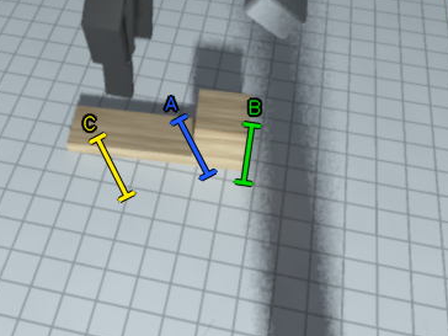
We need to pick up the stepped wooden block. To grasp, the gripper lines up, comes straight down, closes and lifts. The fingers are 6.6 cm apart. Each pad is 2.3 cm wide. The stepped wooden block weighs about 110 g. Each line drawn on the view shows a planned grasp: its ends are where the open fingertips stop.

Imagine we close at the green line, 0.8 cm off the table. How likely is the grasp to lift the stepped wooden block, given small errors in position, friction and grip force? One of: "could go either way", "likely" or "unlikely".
likely
